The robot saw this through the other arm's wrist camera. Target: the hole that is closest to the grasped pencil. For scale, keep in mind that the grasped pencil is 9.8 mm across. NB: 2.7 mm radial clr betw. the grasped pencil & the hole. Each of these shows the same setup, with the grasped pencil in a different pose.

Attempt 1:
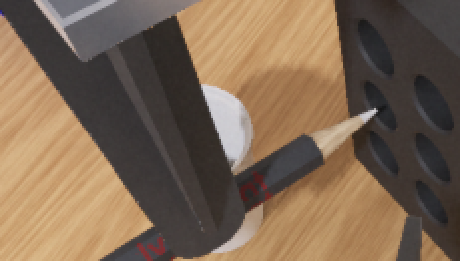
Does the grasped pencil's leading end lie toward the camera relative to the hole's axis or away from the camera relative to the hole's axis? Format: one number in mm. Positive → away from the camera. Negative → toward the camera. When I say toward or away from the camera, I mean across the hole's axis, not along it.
2

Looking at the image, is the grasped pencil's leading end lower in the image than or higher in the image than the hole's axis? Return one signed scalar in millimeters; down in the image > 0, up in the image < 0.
0
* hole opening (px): [378, 106]
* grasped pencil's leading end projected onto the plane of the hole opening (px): [377, 109]

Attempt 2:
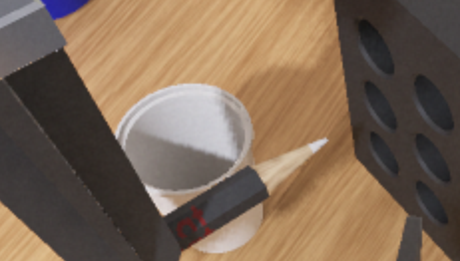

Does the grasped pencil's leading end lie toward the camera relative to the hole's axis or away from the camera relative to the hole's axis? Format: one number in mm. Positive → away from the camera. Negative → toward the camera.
-3
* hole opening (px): [378, 106]
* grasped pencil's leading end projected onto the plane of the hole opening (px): [381, 105]

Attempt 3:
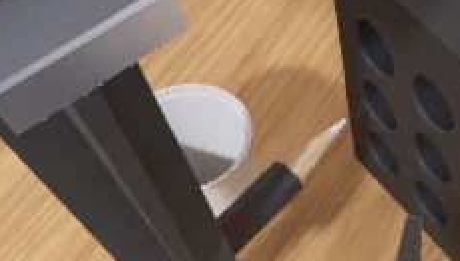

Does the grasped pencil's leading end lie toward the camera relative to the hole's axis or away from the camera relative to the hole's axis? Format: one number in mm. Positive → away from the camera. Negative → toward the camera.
-5

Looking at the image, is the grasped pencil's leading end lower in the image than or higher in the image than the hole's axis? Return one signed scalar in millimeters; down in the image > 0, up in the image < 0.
-2
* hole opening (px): [378, 106]
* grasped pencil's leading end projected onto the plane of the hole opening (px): [380, 97]
